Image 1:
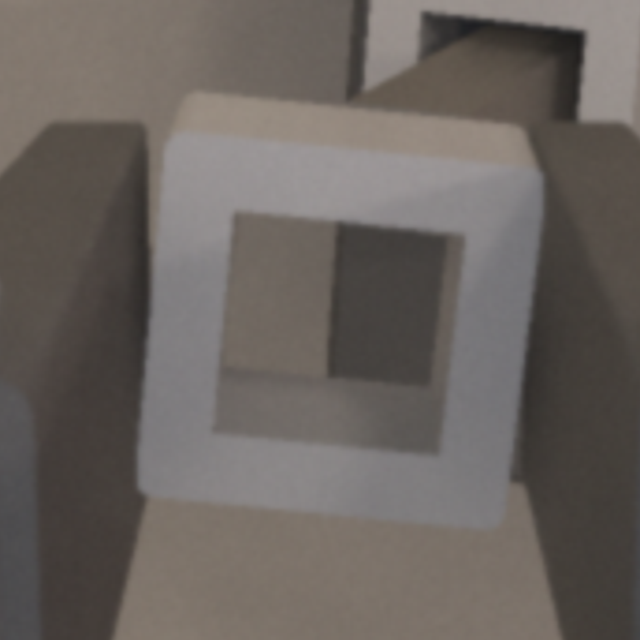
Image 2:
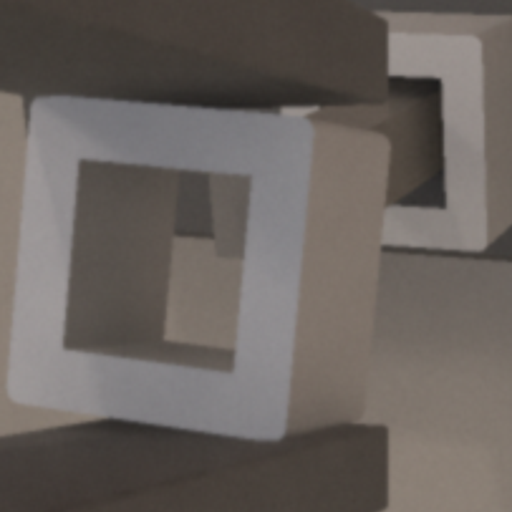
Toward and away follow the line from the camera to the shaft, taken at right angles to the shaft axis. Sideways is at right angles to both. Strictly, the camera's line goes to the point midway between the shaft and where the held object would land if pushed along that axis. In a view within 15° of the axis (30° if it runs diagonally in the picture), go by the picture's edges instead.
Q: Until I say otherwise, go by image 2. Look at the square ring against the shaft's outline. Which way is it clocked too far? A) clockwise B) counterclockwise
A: A
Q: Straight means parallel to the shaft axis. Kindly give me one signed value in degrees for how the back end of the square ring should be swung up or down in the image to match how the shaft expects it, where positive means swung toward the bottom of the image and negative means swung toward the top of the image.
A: +15°
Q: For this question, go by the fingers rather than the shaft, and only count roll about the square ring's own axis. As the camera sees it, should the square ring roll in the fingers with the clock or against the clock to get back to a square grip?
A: against the clock
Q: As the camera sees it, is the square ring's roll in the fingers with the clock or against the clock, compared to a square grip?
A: with the clock
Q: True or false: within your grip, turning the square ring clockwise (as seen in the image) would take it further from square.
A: True
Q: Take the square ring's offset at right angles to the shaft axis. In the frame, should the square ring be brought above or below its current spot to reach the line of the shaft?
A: Above
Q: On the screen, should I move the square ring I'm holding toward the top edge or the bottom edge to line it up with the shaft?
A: top
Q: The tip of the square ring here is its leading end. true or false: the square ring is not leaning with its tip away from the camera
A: false
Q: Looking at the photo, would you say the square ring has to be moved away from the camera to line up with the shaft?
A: Yes
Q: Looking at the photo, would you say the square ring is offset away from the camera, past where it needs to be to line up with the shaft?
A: No
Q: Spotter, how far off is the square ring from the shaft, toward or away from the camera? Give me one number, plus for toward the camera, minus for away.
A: +3.6 mm
